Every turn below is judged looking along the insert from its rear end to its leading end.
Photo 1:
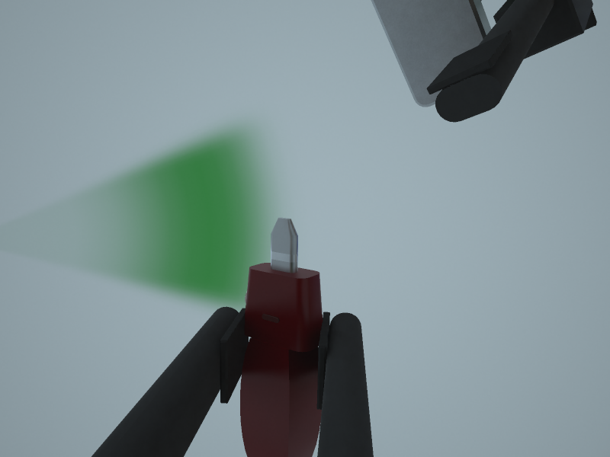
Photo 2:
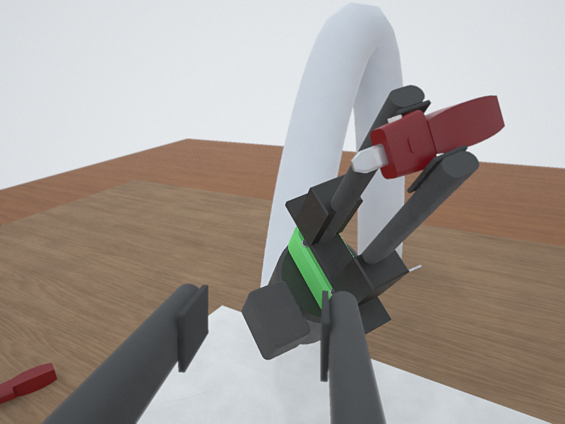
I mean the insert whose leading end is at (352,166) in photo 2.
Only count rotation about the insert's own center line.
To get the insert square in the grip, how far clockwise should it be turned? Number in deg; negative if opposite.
29
